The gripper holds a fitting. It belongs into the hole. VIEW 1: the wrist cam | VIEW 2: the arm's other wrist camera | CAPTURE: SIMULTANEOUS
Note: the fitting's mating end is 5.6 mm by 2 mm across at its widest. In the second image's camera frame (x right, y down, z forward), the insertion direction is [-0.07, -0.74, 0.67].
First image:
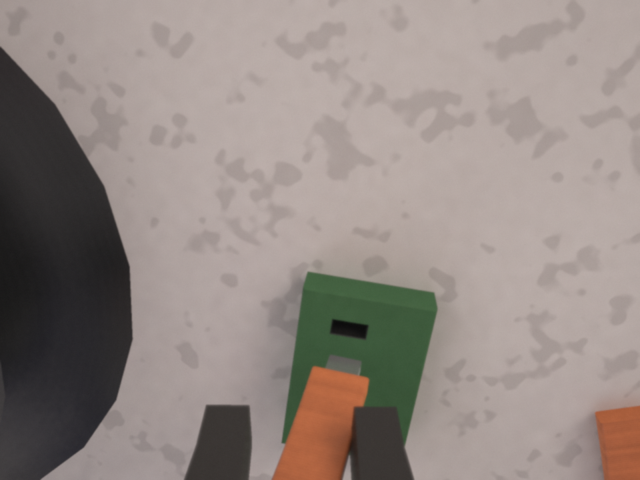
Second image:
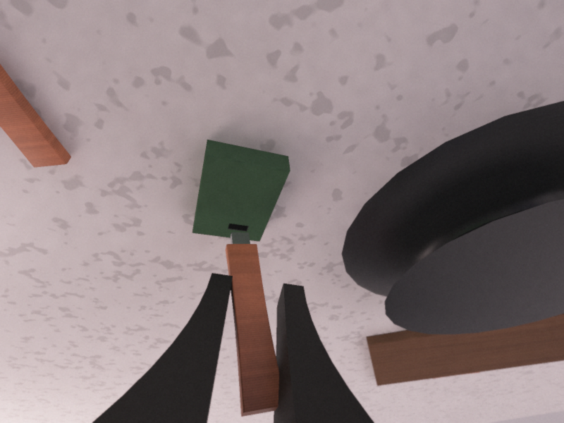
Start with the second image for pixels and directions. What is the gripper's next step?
Tilt the fitting's tail end 7.4° left, pivoting on its tip. Roll it 2.2° clockwise, as seen from its tail end. Move the fitting 3.4 mm farther from the camera. Then guide it straight in.
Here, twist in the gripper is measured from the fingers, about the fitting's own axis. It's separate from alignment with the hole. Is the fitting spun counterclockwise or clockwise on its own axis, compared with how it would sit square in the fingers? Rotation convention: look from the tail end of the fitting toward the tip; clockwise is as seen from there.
Clockwise
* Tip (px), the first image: (345, 362)
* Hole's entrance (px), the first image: (349, 329)
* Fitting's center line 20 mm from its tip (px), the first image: (319, 444)
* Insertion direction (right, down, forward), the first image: [0.09, -0.35, 0.93]
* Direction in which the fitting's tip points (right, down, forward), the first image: [0.22, -0.38, 0.90]
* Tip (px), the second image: (239, 234)
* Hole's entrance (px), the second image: (238, 227)
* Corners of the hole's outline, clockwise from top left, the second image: (229, 223), (248, 226), (246, 231), (228, 228)
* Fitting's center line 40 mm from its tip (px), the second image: (257, 366)
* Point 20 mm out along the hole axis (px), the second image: (236, 280)
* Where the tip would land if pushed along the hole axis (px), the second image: (239, 221)
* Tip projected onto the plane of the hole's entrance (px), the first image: (347, 345)
